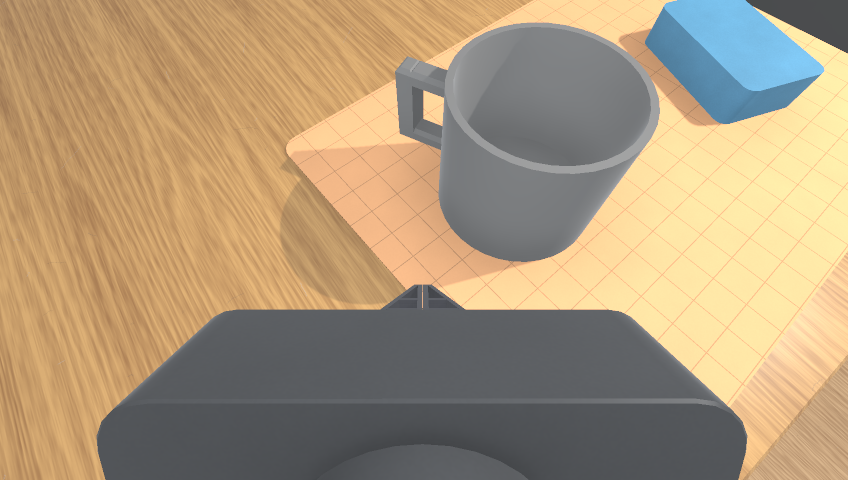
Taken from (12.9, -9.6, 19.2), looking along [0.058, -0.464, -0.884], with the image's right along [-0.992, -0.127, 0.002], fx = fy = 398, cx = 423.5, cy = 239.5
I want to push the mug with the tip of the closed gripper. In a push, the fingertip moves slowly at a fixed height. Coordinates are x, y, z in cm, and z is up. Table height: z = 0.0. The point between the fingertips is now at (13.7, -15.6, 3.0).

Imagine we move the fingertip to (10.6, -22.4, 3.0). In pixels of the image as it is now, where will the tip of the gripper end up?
(500, 173)

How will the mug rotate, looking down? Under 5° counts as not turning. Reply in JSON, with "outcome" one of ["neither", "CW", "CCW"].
{"outcome": "neither"}

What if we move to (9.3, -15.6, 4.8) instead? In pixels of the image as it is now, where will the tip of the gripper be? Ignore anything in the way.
(535, 289)

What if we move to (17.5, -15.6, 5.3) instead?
(324, 259)

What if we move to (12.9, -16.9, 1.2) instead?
(442, 281)

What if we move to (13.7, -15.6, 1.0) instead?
(422, 306)

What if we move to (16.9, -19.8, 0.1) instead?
(375, 231)
